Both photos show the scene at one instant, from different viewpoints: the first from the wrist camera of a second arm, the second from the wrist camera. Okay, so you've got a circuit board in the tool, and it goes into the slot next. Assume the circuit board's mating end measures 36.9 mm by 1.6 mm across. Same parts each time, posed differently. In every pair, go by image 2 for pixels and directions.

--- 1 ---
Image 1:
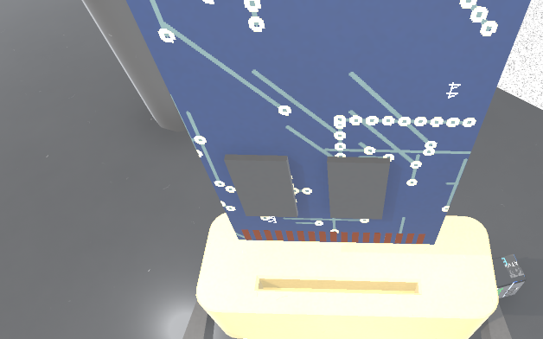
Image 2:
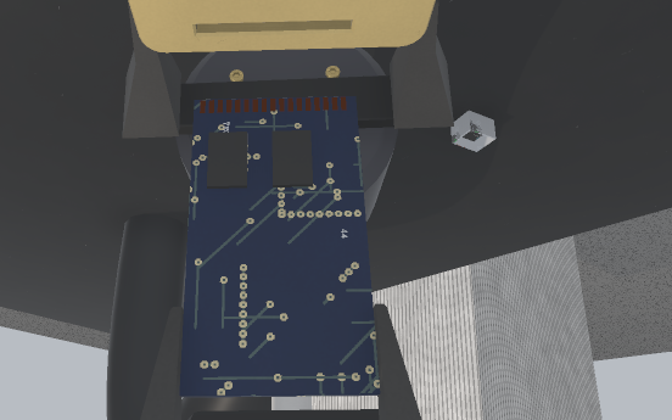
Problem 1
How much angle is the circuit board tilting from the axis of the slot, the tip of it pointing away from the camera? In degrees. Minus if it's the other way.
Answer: 0
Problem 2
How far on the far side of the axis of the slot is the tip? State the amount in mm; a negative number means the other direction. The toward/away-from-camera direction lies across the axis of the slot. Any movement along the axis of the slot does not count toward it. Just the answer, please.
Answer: 0.0
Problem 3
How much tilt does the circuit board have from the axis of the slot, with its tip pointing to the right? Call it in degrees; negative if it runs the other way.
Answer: 0
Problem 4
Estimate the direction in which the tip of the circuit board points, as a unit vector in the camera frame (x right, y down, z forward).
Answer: [0.00, -0.93, 0.38]

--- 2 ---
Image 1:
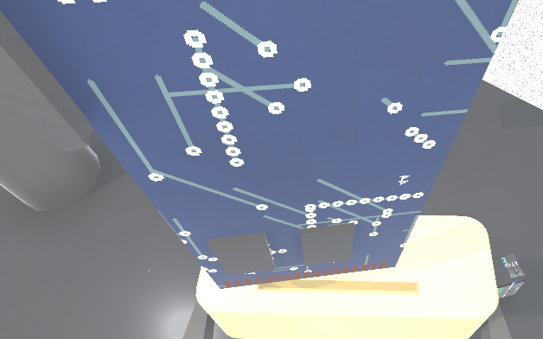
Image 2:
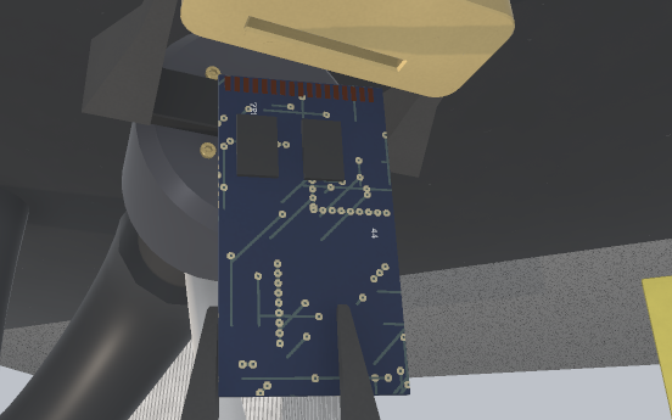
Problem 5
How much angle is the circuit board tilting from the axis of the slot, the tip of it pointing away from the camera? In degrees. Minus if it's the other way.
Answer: -6
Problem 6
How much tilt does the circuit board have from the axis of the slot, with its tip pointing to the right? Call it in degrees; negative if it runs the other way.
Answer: 0
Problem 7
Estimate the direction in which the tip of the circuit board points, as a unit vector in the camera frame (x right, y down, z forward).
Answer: [-0.02, -0.96, 0.27]

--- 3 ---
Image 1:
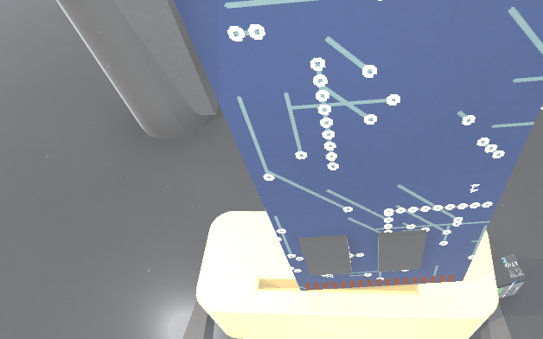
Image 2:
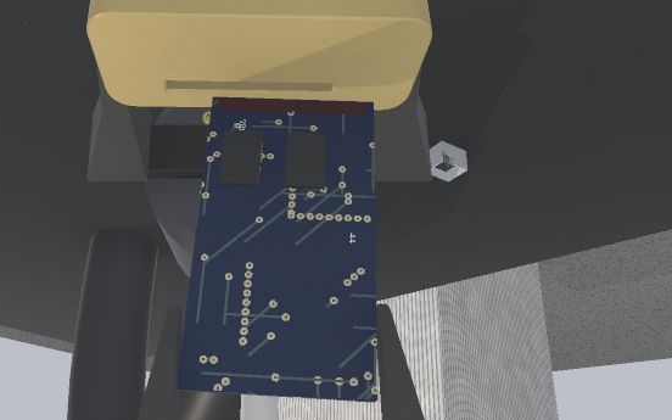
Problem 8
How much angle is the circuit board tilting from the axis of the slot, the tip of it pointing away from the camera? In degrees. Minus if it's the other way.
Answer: 0
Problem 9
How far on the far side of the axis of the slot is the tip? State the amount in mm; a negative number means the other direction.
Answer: 1.2
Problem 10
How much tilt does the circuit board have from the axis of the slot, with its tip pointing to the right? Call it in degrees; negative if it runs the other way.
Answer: 4
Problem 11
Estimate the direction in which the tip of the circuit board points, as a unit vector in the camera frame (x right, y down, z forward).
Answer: [0.07, -0.92, 0.38]

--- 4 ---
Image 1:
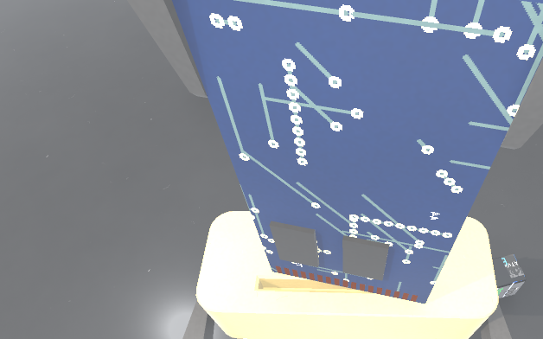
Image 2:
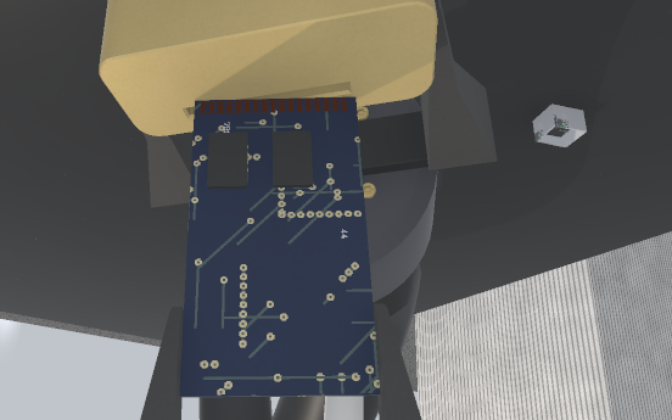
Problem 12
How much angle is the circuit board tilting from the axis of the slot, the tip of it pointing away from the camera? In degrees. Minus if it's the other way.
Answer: 0
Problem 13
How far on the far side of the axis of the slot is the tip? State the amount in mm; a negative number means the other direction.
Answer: -0.4
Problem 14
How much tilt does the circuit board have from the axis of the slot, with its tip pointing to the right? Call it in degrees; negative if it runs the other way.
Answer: 0
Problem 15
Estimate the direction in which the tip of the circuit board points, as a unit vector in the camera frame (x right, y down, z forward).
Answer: [0.00, -0.92, 0.38]
